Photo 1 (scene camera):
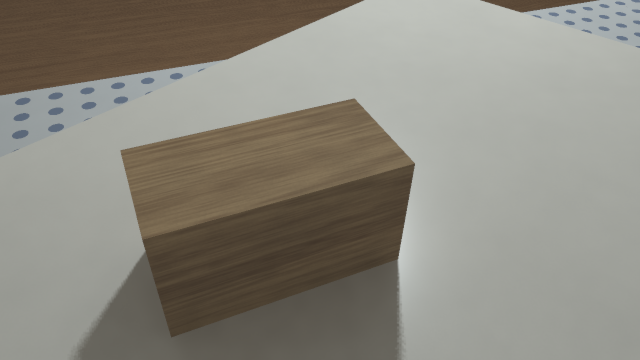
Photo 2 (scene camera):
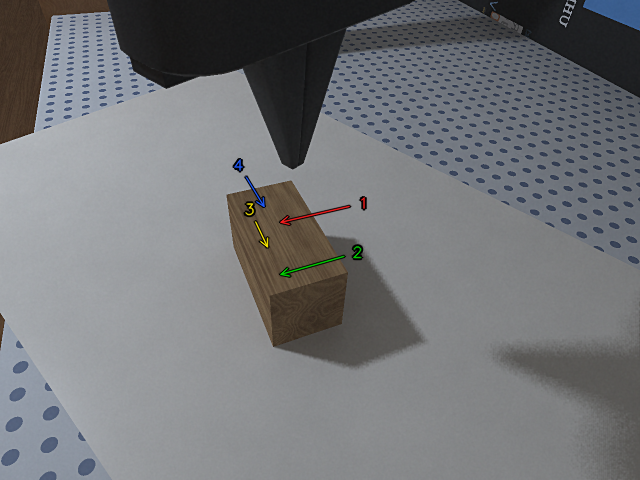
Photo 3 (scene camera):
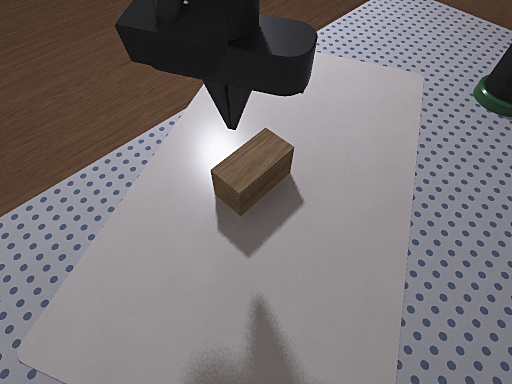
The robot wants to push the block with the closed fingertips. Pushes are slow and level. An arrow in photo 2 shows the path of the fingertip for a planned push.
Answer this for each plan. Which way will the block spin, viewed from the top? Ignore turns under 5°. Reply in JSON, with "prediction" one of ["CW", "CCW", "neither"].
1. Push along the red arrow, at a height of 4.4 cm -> {"prediction": "CCW"}
